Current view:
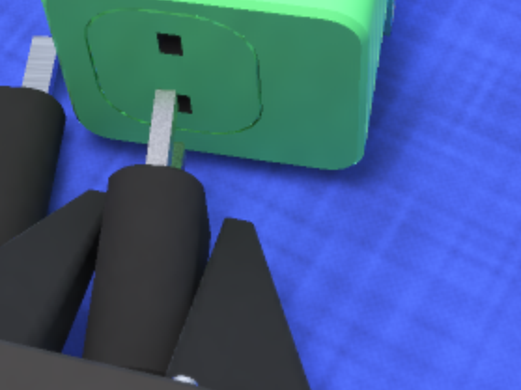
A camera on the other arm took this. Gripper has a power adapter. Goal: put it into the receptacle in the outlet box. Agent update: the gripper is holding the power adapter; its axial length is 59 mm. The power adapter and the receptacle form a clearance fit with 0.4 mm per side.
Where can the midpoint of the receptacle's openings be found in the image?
[175, 74]

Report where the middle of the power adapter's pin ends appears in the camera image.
[171, 122]

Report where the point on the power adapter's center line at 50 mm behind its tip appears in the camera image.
[142, 359]

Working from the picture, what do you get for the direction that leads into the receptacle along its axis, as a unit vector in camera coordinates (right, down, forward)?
[0.20, -0.80, 0.56]

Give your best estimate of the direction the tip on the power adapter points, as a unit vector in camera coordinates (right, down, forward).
[0.09, -0.84, 0.54]

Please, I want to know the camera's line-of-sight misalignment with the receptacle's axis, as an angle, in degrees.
59°

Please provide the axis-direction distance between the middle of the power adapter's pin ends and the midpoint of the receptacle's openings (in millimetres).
6.8 mm

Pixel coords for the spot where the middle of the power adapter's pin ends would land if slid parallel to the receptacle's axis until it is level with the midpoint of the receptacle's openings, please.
[179, 94]

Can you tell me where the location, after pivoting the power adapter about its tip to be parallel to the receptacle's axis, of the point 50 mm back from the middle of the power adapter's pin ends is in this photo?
[113, 352]

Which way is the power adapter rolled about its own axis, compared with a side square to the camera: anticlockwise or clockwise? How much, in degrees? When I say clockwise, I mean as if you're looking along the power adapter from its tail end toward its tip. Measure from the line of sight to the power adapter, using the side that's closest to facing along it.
Anticlockwise, 8°

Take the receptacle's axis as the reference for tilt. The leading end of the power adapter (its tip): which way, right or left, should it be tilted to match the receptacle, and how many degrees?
Right, 6°

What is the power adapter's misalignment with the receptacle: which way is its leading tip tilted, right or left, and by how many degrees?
Left, 6 degrees

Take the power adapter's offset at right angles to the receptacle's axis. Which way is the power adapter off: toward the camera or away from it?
Away from the camera, 7.4 mm.

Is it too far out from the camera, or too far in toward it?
Too far out from the camera, 7.4 mm.

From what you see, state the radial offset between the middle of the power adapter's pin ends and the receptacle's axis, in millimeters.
7.6 mm
